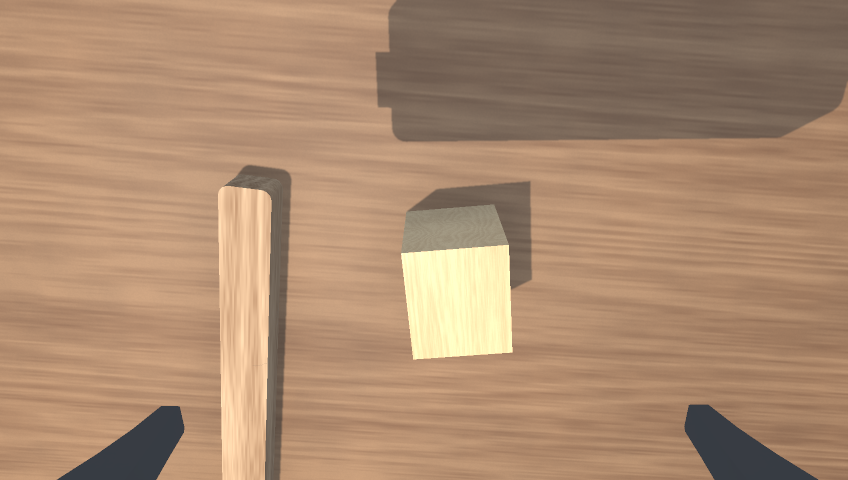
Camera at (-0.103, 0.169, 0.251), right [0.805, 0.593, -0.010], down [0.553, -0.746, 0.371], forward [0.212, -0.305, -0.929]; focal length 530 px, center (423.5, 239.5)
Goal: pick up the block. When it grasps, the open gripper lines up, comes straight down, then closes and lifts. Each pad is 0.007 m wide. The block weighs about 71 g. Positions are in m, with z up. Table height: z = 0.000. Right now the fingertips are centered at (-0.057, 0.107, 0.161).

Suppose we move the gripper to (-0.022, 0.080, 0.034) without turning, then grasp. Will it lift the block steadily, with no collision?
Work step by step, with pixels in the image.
Open fingertips: (342, 306) and (574, 305)
Their height above the table: 0.034 m
Way in: clear.
The fingers overlap it by 0.018 m from their tips.
Width at the pads: 0.044 m
Once gripped, the pads press on it about 5° from head-on.
Weight: about 71 g
Center of mass: (455, 277), 0.010 m horizontally from the middle of where it's gripped
The pads can hold that.
Answer: Yes
